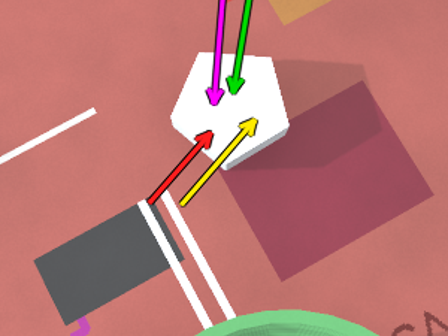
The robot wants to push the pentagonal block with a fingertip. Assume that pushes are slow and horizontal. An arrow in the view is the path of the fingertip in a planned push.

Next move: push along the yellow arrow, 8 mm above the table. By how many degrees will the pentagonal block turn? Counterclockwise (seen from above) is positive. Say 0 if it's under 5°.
46
